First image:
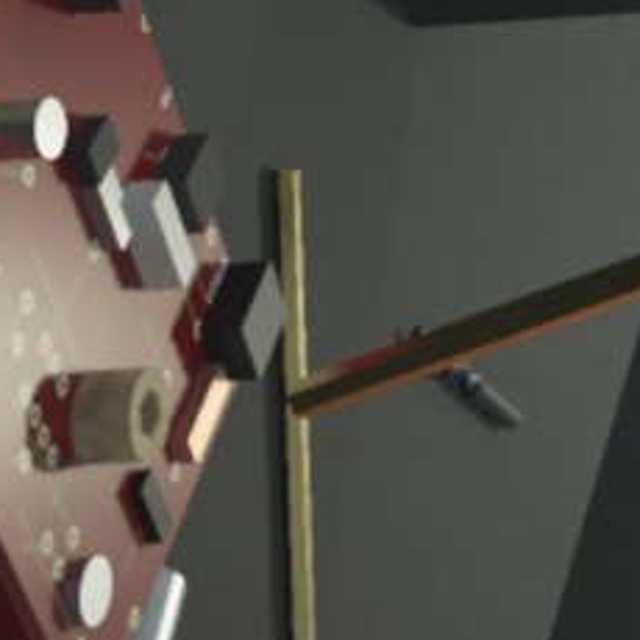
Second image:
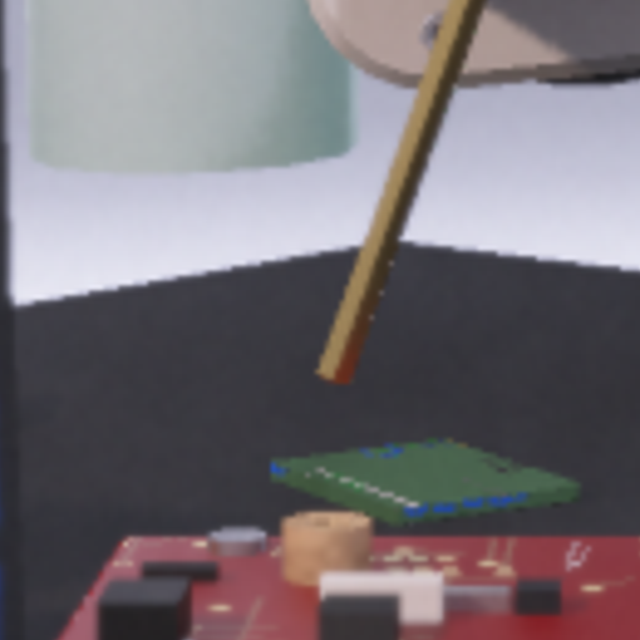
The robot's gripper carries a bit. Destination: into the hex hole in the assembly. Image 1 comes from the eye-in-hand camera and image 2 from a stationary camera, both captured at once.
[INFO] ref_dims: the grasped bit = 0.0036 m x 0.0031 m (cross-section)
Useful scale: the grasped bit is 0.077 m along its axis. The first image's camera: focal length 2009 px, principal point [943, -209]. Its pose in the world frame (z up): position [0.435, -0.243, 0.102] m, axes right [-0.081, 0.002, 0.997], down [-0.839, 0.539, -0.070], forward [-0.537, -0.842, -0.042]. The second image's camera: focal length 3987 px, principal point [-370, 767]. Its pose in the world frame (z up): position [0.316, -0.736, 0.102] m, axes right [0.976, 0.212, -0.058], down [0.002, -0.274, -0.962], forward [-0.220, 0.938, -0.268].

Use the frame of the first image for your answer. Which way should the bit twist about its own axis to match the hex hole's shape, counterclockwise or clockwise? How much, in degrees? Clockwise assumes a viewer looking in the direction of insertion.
Hard to tell from this view: probably between 16 deg clockwise and 15 deg counterclockwise. I'd look again from closer, or from another side.
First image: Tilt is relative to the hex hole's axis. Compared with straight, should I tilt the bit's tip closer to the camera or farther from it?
Closer to the camera.
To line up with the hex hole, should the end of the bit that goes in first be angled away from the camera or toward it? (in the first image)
toward
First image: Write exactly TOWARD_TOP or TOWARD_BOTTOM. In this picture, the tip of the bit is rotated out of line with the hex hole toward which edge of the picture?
TOWARD_BOTTOM
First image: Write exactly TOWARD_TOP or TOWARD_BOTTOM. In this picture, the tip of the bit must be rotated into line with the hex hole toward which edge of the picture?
TOWARD_TOP
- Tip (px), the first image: [296, 400]
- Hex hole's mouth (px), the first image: [150, 413]
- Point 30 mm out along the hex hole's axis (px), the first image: [481, 394]
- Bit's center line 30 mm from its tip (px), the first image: [591, 293]
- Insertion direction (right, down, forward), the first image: [-1.00, 0.07, 0.04]
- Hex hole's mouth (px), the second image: [327, 521]
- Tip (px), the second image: [333, 378]
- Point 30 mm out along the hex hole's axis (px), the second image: [323, 201]
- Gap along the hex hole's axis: 13.5 mm
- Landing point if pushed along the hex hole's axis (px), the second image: [335, 520]
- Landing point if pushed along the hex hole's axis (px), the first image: [147, 409]
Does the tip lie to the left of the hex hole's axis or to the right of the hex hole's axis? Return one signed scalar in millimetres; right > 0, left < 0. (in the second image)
+0.7
